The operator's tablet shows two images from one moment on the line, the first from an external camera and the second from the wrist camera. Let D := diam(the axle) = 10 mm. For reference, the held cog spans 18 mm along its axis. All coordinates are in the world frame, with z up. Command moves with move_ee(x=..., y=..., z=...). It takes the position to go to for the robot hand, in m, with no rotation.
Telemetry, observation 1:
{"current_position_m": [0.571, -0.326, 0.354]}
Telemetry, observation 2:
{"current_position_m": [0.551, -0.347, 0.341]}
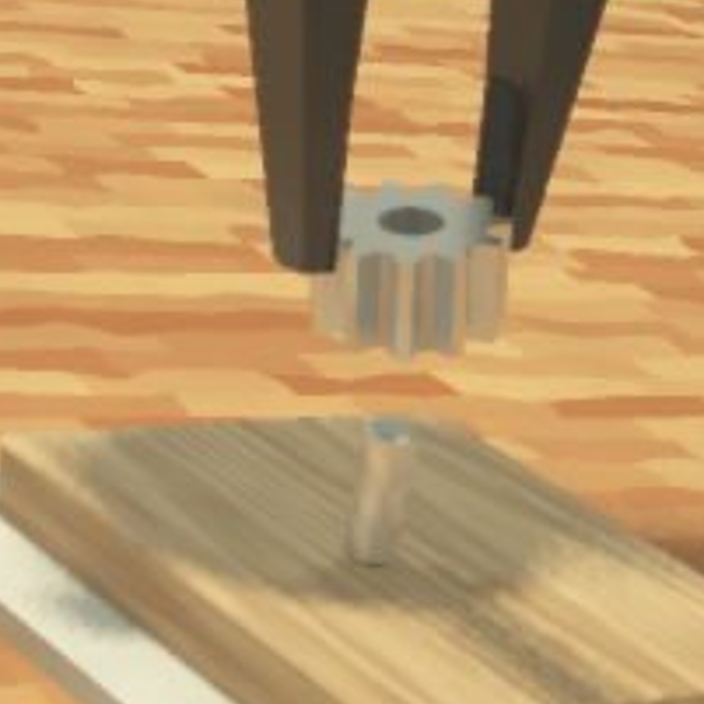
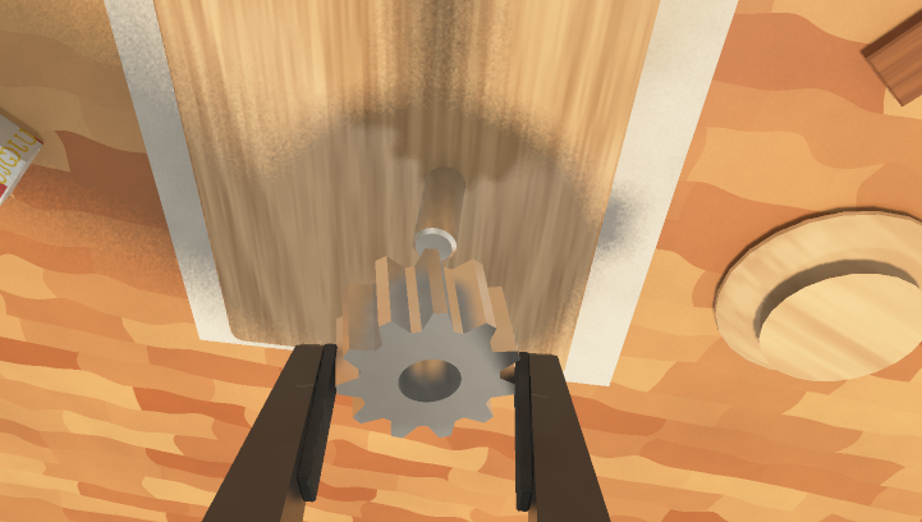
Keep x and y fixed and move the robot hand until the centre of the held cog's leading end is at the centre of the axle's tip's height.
move_ee(x=0.551, y=-0.347, z=0.321)
